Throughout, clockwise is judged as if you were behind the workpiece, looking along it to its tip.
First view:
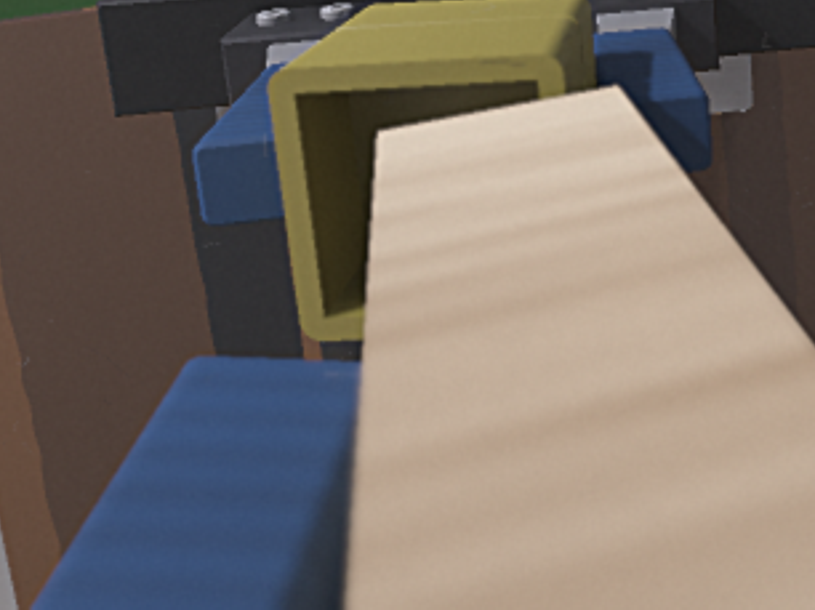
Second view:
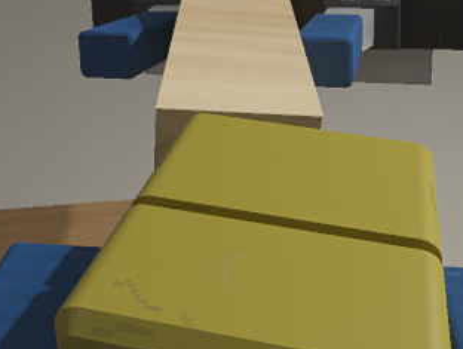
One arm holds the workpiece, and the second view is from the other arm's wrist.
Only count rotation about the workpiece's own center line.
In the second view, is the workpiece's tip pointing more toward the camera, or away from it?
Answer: Toward

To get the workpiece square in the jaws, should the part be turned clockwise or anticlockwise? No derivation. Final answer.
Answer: Clockwise

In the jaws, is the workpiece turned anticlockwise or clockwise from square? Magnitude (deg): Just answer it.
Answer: 9.1 degrees anticlockwise
